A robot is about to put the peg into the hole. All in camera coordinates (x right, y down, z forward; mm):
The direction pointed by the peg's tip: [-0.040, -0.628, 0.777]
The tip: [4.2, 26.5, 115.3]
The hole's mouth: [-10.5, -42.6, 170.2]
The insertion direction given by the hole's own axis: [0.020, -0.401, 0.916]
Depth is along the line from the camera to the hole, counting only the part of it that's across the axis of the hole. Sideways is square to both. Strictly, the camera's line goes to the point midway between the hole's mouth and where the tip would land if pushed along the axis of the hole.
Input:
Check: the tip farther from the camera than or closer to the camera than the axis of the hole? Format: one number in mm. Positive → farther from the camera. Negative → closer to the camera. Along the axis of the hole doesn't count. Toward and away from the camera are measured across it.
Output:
39.1
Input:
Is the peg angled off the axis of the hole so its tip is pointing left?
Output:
yes
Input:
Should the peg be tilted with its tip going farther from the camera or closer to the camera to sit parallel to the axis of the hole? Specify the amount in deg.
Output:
15° farther
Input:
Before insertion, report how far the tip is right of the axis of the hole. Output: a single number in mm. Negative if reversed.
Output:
21.0
